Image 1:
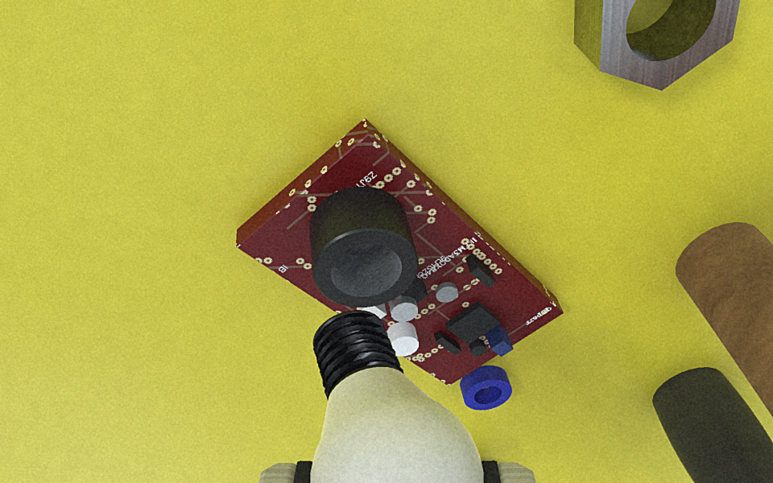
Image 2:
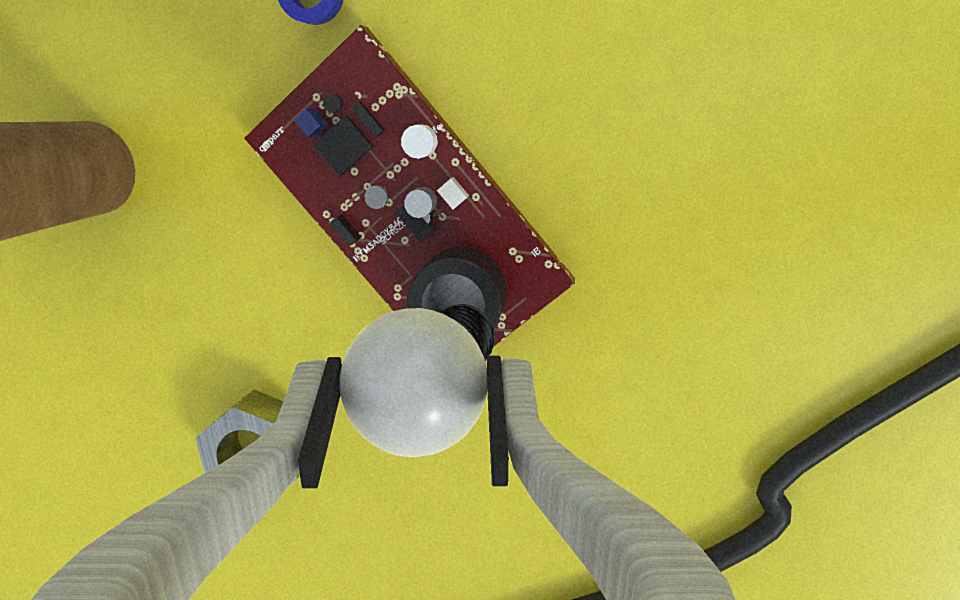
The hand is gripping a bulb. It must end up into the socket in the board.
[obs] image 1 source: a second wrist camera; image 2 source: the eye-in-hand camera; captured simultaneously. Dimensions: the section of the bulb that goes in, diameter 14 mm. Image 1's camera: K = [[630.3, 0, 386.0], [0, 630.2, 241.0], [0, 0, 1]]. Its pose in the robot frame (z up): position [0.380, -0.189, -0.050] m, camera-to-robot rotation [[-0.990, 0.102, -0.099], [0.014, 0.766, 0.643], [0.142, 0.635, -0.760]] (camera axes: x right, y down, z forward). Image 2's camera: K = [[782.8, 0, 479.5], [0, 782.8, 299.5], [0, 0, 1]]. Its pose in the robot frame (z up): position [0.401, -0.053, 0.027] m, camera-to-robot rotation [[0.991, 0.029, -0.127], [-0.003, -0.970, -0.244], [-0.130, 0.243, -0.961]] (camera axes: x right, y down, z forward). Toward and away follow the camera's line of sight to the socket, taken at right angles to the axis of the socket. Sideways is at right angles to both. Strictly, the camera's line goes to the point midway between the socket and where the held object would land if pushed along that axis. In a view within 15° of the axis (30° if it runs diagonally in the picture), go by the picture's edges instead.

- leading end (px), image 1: (348, 335)
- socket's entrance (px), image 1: (366, 271)
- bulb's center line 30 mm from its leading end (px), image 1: (397, 480)
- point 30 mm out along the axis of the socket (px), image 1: (386, 387)
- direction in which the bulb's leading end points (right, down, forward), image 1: [-0.29, -0.61, 0.74]
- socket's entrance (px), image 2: (453, 305)
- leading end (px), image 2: (464, 334)
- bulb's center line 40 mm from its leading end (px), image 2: (392, 402)
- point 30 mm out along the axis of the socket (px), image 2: (428, 343)
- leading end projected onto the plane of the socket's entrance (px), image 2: (476, 312)
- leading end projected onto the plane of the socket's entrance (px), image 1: (339, 268)
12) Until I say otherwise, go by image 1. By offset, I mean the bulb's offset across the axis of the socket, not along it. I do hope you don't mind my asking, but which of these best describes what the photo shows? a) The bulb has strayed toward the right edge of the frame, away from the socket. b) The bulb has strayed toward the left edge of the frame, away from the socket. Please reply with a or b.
b
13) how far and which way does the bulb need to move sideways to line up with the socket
5.4 mm right
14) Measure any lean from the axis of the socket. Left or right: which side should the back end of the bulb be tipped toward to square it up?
Left
